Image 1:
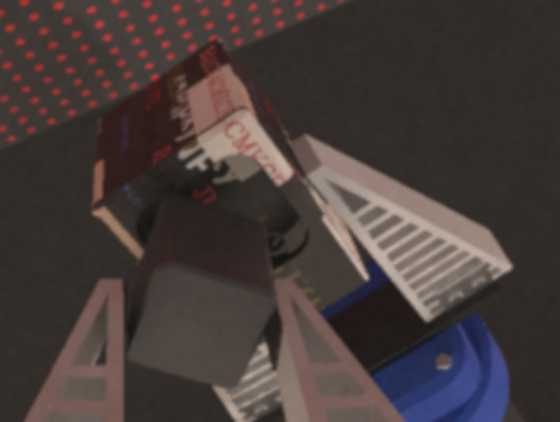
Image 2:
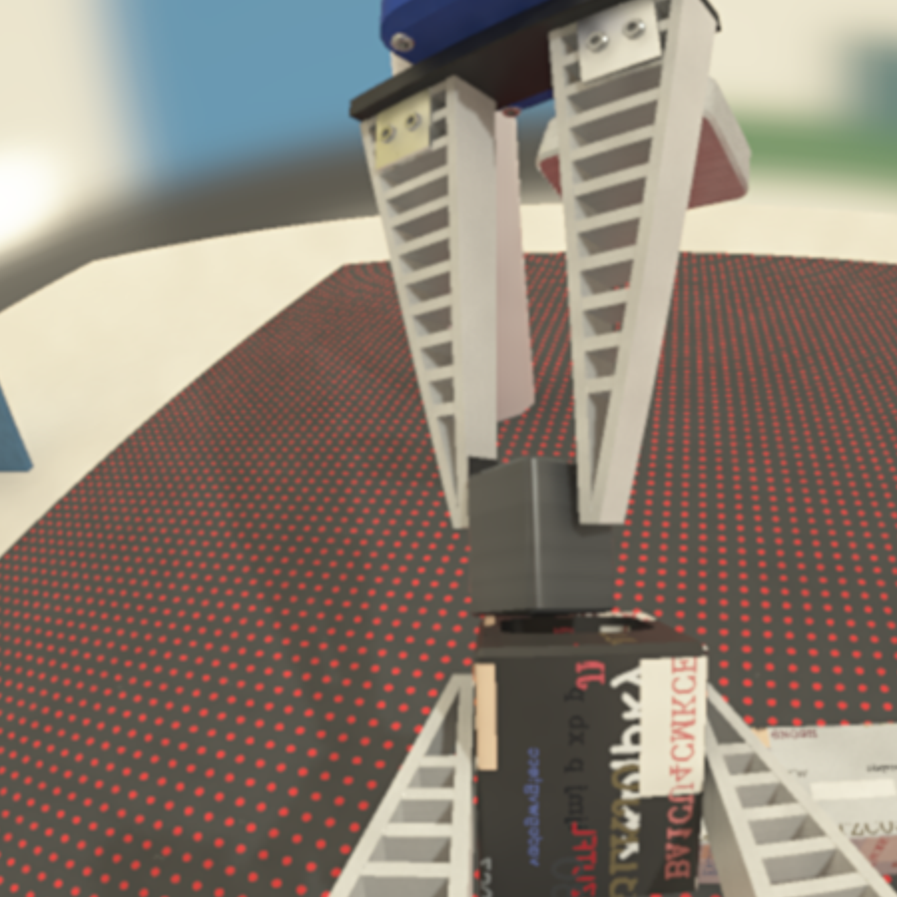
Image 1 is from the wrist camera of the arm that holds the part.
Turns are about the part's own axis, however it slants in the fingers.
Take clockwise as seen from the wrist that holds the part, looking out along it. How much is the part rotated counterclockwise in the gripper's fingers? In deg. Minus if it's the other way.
-16
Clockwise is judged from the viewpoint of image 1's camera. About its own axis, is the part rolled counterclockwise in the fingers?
No
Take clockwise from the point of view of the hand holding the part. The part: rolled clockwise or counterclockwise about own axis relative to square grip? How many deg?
Clockwise, 16°
